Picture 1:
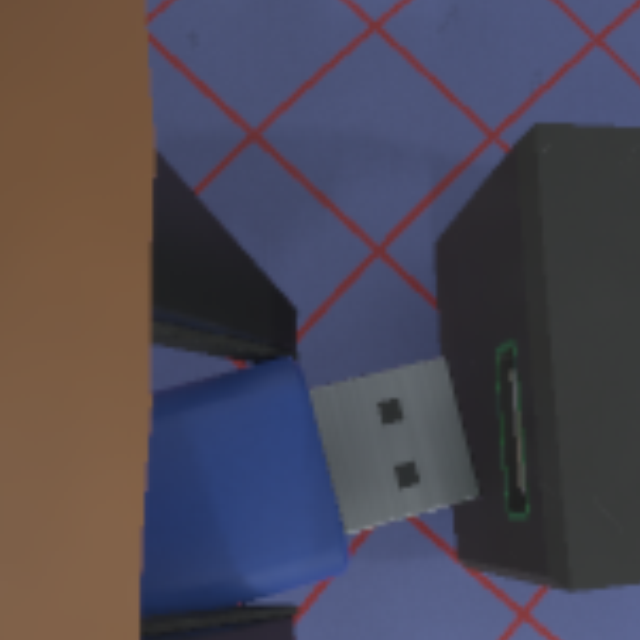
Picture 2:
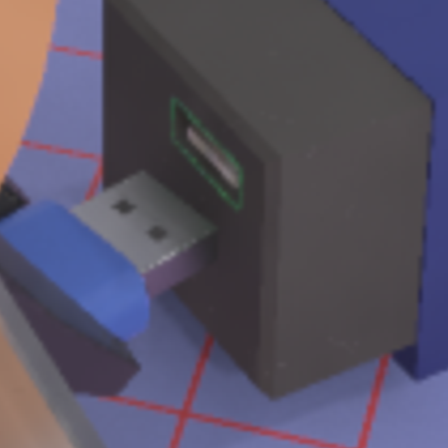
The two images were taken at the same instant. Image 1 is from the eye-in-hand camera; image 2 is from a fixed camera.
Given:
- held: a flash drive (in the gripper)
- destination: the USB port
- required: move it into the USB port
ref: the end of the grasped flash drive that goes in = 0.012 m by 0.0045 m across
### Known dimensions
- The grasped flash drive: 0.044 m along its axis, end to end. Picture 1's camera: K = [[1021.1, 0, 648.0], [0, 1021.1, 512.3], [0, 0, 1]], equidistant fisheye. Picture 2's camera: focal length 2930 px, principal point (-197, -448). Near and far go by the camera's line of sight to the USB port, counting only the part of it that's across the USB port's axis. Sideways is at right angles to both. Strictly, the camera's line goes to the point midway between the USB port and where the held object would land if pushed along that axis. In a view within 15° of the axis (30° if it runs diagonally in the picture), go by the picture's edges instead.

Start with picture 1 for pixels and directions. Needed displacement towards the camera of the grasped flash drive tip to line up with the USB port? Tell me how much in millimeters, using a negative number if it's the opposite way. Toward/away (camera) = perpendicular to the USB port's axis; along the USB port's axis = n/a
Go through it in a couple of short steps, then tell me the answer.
Picture 1: tip at (458, 428), USB port at (511, 431)
Picture 2: tip at (180, 214), USB port at (205, 152)
Let g be the gap along the axis, d the offset away from picture 1's camera, and s the offset downward in picture 1
s ≈ -0.5 mm
In picture 1 it looks 4.4 mm out along the axis: 0.96 g + 0.27 d = 4.4
In picture 2 it looks 5.0 mm across the axis (down is positive): 0.66 d + 0.75 s = 5.0
Solving: g = 2.3 mm, d = 8.1 mm
=> 8.1
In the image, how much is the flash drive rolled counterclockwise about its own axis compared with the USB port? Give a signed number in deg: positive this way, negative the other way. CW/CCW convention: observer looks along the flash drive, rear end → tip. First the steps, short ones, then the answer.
Across its tip, its midline runs from (441, 359) to (476, 497)
Matched to the USB port, that would run from (441, 359) to (476, 497)
So it's rolled about 0°
=> 0
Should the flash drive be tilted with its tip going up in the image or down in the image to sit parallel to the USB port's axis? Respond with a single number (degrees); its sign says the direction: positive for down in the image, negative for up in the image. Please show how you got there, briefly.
Tip at (458, 428)
20 mm back along its center line: (227, 489)
If it were straight, that would be at (220, 446)
The difference has a component of 43.7 px down in the image
At about 12.52 px/mm, that's 43.7 / 12.52 = 3.5 mm
Its rear end leans asin(3.5 / 20) = 10° that way, so its tip points up in the image
=> 10
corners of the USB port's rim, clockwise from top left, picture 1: (496, 355), (513, 346), (527, 512), (509, 512)
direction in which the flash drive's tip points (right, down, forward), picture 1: [0.88, -0.26, 0.39]
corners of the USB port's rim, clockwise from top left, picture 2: (174, 100), (239, 168), (238, 206), (173, 137)
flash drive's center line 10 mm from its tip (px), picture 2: (109, 254)
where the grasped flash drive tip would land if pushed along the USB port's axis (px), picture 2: (199, 207)
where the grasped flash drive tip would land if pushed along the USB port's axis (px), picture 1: (484, 426)
